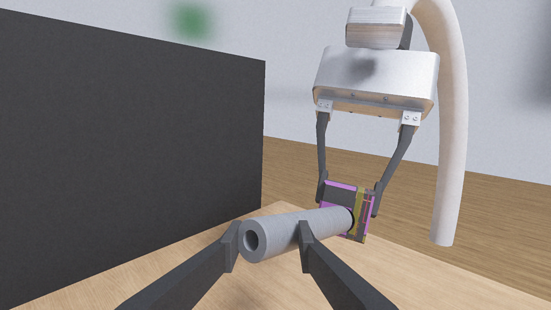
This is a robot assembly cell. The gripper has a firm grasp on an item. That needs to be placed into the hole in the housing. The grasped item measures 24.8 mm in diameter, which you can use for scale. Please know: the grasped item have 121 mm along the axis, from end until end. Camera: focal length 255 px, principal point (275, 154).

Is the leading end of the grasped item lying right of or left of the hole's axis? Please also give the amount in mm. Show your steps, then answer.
Tip at (339, 219), hole at (340, 219)
Gap along the axis ≈ 5.9 mm
Pushed straight in, it lands at (339, 217)
Its miss has a component of 1.2 px left
Scale that way ≈ 1.08 px/mm
Offset = 1.2 / 1.08 = 1.1 mm
Answer: left, 1.1 mm
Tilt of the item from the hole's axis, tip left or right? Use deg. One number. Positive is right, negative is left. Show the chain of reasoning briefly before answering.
Tip at (339, 219)
50 mm back along its center line: (312, 225)
If it were straight, that would be at (334, 234)
The difference has a component of 22.5 px left
At about 1.32 px/mm, that's 22.5 / 1.32 = 17.0 mm
Its tail end leans asin(17.0 / 50) = 20° that way, so its tip points right
Answer: 20
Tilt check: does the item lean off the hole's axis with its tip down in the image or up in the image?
down
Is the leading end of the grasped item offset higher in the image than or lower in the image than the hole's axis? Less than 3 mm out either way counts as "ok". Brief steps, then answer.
Tip at (339, 219), hole at (340, 219)
Gap along the axis ≈ 5.9 mm
Pushed straight in, it lands at (339, 217)
Its miss has a component of 1.9 px up in the image
Scale that way ≈ 1.05 px/mm
Offset = 1.9 / 1.05 = 1.8 mm
Answer: ok
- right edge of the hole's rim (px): (354, 220)
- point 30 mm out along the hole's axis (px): (338, 228)
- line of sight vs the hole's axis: 14°
